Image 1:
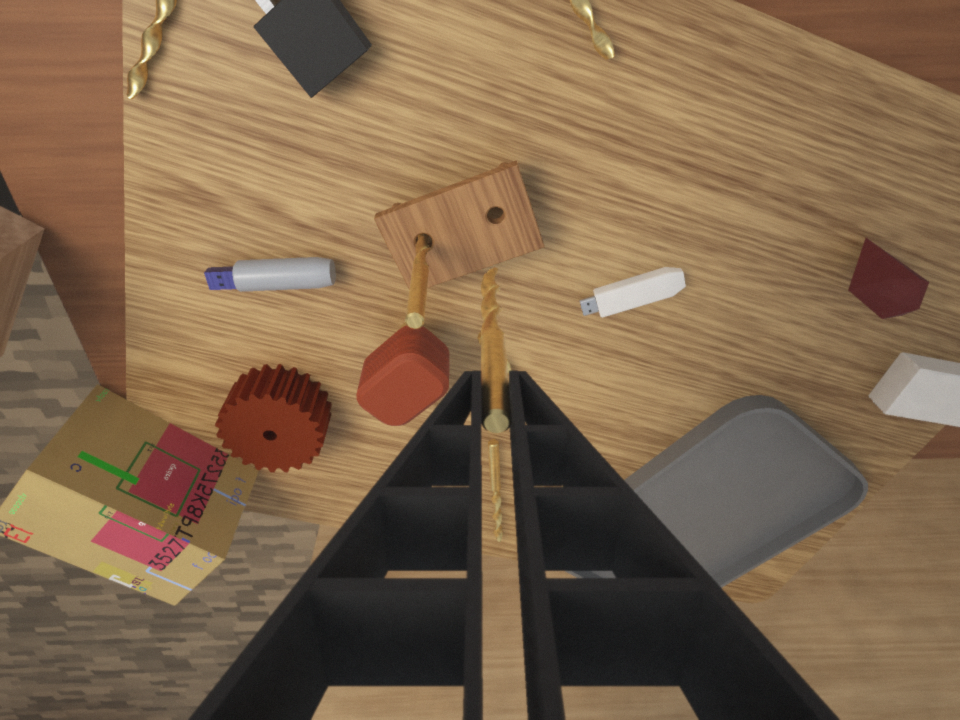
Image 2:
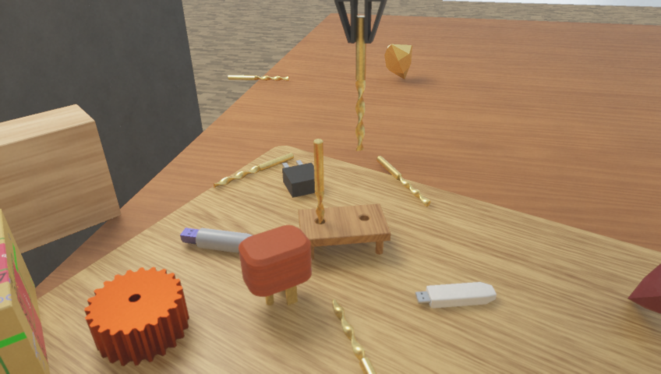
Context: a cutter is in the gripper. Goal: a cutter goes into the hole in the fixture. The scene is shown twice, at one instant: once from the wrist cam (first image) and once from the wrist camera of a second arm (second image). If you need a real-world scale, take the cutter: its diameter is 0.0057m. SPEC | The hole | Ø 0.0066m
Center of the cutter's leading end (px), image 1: (490, 274)
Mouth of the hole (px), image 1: (495, 216)
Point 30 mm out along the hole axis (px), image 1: (500, 250)
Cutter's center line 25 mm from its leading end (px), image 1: (491, 308)
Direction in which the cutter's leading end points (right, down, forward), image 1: [0.00, -0.49, 0.87]
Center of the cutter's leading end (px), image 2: (359, 149)
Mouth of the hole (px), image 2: (364, 217)
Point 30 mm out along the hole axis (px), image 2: (365, 177)
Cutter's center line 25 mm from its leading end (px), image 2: (360, 109)
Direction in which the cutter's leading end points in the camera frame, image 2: [0.02, 0.90, 0.43]
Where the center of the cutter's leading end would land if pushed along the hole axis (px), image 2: (358, 215)
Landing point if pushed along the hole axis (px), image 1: (484, 214)
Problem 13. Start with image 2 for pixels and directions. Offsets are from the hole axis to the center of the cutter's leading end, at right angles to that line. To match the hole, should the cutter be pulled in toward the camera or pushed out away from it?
Pulled in
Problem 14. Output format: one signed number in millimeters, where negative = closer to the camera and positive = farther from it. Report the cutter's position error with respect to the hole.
1.6
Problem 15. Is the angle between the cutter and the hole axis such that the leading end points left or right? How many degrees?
1° right
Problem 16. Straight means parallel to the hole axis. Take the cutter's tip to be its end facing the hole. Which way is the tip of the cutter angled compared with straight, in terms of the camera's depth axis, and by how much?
Toward the camera, 6°
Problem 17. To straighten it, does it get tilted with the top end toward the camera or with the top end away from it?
Top toward
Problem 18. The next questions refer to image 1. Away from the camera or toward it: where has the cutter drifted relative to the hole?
Toward it
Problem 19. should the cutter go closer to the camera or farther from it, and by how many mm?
farther from the camera, 1.4 mm
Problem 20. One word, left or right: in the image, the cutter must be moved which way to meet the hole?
right
